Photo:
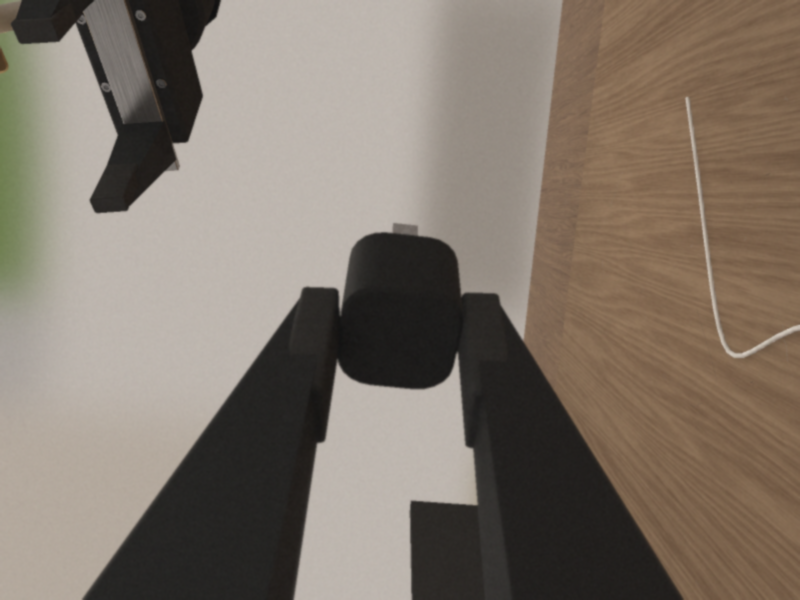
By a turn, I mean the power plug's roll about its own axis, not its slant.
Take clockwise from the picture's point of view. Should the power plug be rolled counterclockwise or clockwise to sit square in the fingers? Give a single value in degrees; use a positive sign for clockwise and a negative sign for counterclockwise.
-5.0
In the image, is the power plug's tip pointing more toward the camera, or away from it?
Away
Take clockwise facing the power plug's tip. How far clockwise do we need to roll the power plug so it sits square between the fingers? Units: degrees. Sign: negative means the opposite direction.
5.0
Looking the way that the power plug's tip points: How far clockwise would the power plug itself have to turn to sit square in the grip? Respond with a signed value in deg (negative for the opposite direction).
-5.0
